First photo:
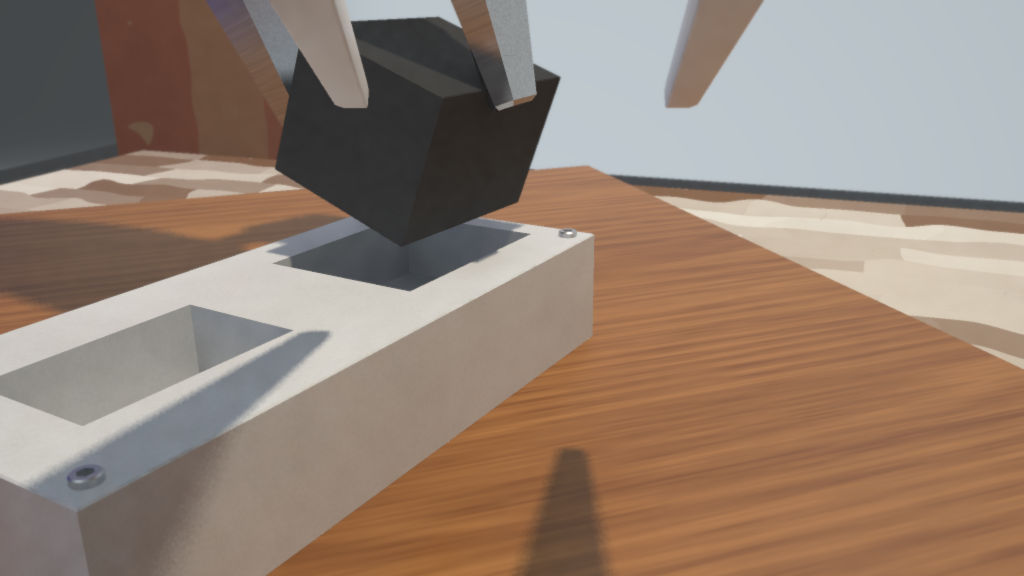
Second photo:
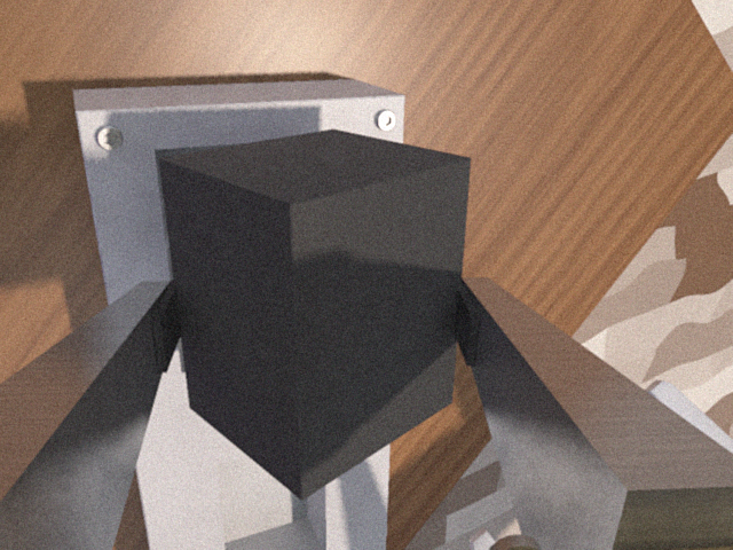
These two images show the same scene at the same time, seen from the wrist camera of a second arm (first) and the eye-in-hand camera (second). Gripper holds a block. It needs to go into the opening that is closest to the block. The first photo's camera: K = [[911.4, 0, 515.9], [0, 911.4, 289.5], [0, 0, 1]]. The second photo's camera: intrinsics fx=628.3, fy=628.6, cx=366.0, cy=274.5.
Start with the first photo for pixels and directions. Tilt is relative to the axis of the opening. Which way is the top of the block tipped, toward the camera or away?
toward
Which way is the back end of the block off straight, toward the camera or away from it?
Toward the camera, by 12.4°.
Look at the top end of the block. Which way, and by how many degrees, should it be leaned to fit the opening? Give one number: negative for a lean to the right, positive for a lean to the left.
+16.6°
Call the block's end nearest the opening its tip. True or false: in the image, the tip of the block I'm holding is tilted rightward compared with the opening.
False
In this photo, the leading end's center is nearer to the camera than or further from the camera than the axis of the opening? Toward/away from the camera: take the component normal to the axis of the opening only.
Further
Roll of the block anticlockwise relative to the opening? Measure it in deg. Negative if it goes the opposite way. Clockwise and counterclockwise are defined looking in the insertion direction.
0.0
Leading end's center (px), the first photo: (403, 187)
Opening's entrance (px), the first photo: (407, 248)
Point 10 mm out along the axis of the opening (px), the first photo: (405, 211)
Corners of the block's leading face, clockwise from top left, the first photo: (274, 169), (405, 139), (517, 203), (401, 247)
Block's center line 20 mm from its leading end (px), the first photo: (422, 118)
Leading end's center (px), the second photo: (262, 265)
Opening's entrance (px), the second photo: (262, 256)
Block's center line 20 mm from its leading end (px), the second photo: (322, 293)
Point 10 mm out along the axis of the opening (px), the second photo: (273, 272)
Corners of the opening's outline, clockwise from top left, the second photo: (154, 149), (346, 135), (345, 339), (181, 373)
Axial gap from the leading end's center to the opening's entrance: 15 mm
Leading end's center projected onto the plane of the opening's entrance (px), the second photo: (245, 241)
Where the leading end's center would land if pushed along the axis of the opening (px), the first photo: (406, 241)
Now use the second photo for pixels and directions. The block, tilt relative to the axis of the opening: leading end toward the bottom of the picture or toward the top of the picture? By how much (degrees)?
Down, 0.5°
